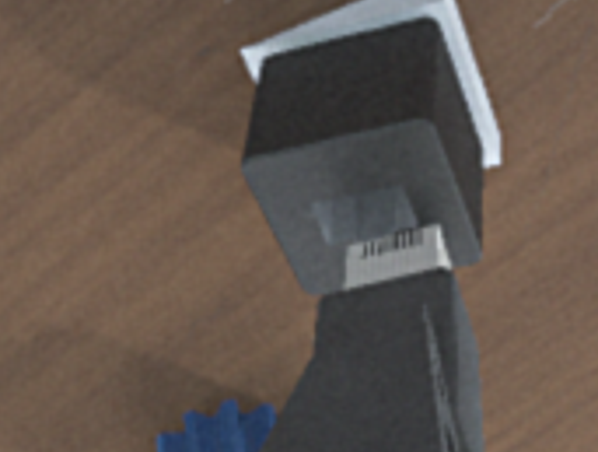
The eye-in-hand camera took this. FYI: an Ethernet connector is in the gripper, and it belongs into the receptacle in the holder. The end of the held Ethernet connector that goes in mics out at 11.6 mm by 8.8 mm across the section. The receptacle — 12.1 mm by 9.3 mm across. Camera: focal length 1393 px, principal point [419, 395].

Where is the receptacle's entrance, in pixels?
[364, 215]
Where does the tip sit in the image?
[399, 256]
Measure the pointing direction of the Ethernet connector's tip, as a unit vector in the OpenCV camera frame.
[0.00, -0.61, 0.79]
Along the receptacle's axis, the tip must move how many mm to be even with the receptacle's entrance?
2.5 mm
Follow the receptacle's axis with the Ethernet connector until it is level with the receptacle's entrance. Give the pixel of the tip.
[400, 242]
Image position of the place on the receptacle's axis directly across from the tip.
[362, 228]
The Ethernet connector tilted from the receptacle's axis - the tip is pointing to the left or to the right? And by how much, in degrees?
1° left
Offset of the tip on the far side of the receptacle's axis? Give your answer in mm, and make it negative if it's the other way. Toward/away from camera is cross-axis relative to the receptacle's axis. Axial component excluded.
+4.1
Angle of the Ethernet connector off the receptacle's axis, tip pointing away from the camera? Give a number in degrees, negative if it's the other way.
+11
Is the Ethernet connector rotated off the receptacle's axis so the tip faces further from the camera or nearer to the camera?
further
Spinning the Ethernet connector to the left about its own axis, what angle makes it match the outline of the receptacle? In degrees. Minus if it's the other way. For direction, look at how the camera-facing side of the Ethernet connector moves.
+1
